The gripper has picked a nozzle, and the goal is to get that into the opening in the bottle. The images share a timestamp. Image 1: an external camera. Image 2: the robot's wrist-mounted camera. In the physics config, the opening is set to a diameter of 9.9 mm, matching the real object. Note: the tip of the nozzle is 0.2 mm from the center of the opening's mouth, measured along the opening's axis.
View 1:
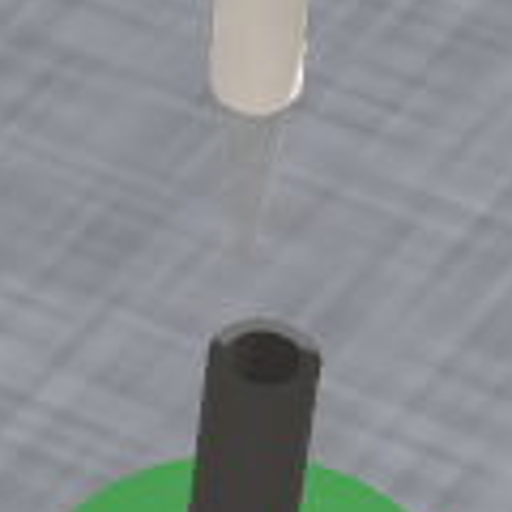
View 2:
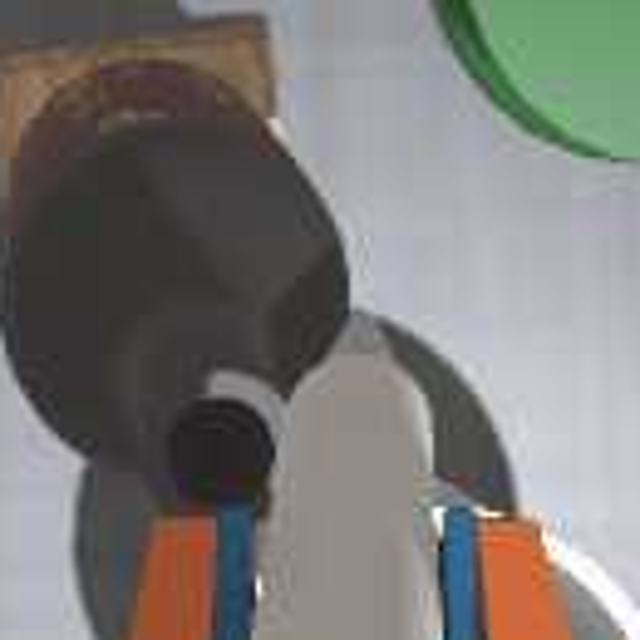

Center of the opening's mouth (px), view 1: (264, 357)
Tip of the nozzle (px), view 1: (243, 262)
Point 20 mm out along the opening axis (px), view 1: (280, 237)
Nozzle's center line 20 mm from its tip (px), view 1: (250, 158)
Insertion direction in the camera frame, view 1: [-0.05, 0.66, 0.75]
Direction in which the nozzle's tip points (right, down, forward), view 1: [0.00, 0.55, 0.84]
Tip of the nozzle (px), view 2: (363, 319)
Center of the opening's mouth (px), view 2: (220, 453)
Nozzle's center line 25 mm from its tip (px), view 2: (359, 394)
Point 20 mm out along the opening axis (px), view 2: (238, 516)
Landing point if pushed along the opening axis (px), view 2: (363, 318)
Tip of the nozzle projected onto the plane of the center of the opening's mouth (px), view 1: (242, 264)
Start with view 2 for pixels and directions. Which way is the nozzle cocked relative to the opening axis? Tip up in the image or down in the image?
Up
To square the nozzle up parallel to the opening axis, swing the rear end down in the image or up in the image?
Up
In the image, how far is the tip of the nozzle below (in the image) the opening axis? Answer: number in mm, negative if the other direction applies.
-11
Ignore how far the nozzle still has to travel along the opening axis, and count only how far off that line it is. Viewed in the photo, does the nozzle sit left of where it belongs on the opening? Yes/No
No
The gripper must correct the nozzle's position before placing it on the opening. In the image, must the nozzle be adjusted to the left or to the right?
To the left
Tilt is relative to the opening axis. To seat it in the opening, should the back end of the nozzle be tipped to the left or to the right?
right
